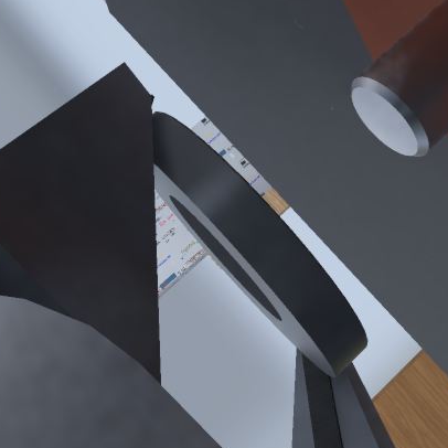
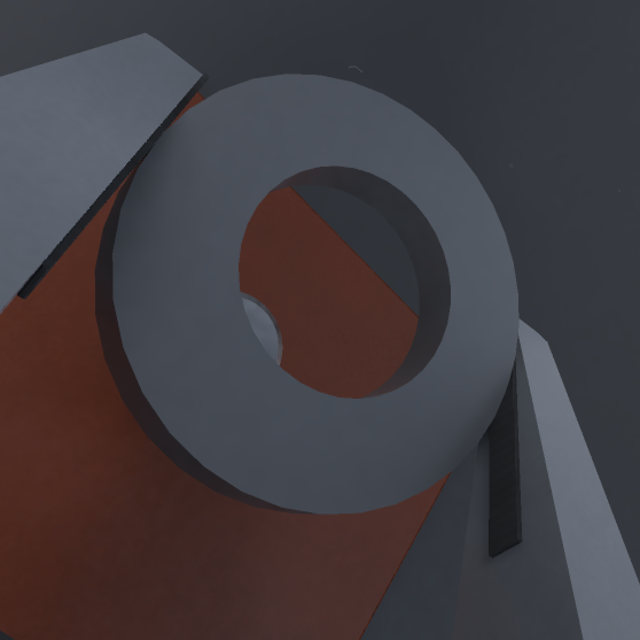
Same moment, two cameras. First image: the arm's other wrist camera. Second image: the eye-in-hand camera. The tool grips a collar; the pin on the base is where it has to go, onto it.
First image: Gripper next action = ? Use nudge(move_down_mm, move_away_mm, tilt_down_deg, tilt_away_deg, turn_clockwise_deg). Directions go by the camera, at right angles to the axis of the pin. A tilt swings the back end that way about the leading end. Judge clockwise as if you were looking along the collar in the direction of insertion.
nudge(1.0, -2.3, 0, 0, 0)
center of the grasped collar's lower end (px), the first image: [256, 229]
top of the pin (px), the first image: [383, 122]
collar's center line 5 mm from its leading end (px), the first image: [232, 250]
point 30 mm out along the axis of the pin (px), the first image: [244, 249]
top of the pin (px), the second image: [230, 345]
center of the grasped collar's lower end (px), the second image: [327, 290]
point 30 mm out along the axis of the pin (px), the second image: [333, 302]
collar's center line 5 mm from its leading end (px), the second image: [348, 281]
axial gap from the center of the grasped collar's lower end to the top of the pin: 26 mm
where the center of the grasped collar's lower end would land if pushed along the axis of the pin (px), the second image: [239, 329]
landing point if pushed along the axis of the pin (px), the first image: [375, 120]
